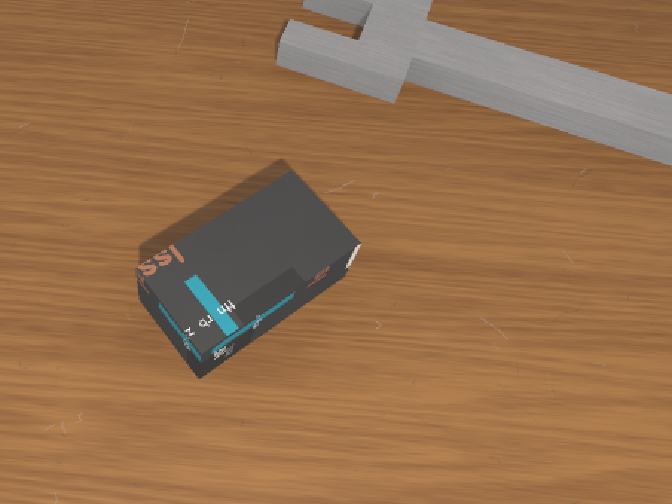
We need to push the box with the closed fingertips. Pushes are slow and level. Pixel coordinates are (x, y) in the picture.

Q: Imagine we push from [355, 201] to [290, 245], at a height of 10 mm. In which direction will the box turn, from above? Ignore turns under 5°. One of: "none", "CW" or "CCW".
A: none
